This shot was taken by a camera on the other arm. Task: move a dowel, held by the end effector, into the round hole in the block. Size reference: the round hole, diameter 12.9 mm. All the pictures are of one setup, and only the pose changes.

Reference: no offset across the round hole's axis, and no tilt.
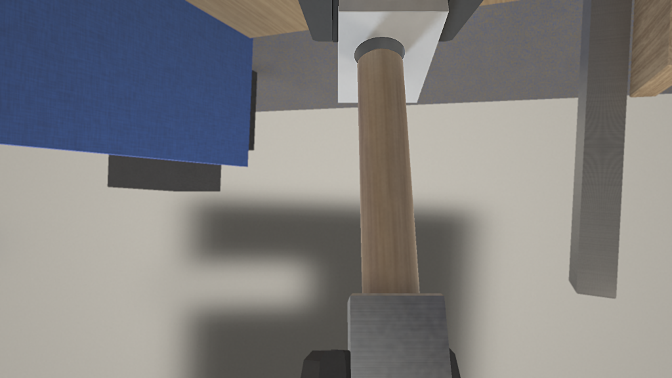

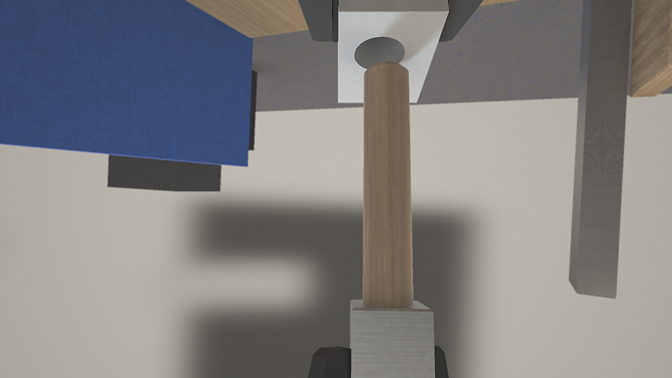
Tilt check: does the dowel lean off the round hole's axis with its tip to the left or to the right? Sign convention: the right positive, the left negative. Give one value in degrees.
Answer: 2
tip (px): [386, 69]
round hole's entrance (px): [379, 54]
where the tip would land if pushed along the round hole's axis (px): [385, 59]

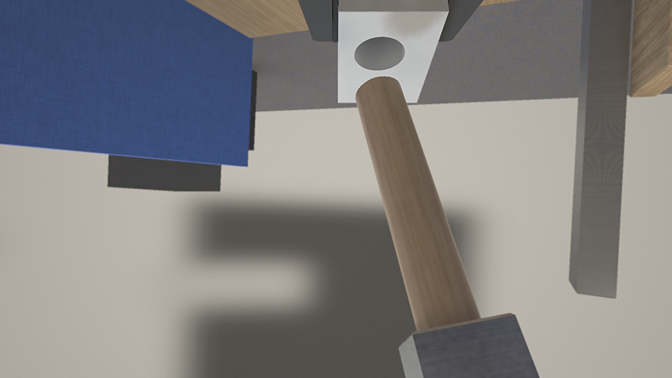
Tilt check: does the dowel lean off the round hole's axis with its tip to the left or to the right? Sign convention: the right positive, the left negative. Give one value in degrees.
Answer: -11
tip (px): [376, 88]
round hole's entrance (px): [379, 54]
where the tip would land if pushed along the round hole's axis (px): [375, 57]

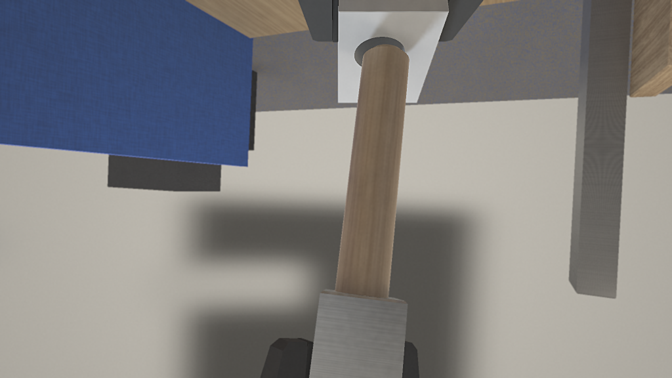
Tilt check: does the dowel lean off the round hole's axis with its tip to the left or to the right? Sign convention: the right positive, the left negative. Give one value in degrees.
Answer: 8
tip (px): [386, 54]
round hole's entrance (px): [379, 54]
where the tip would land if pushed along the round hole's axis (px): [386, 49]

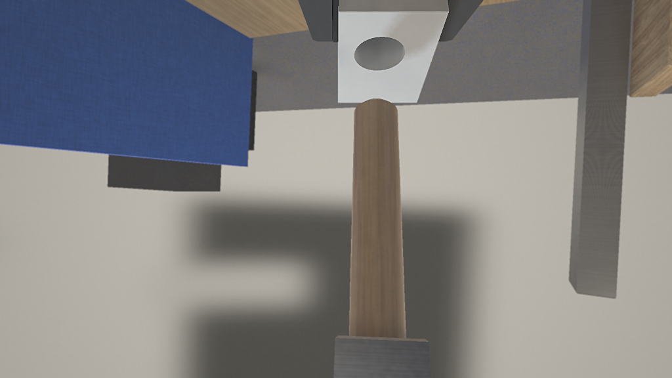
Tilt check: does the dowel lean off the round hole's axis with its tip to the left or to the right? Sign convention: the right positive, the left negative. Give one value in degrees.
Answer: 2
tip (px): [375, 108]
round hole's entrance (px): [379, 54]
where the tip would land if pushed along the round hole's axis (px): [374, 76]

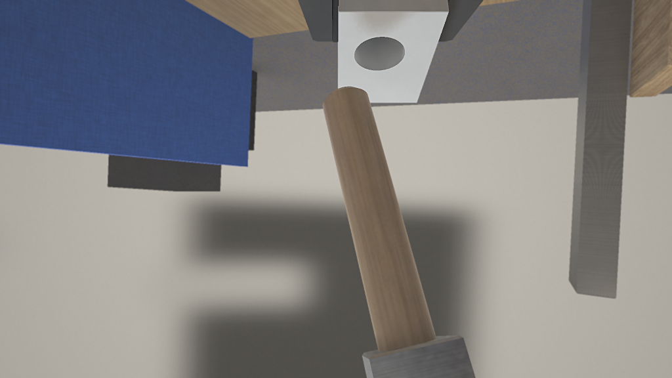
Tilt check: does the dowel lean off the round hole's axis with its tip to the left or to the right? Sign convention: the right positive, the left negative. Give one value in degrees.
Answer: -12
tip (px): [344, 96]
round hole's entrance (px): [379, 54]
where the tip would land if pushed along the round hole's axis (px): [343, 57]

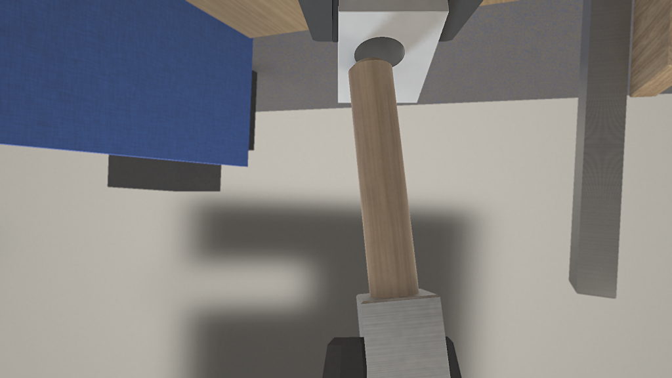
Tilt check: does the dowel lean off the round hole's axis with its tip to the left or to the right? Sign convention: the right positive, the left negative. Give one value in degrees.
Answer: -4
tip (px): [369, 65]
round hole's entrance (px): [379, 54]
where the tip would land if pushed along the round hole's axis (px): [369, 62]
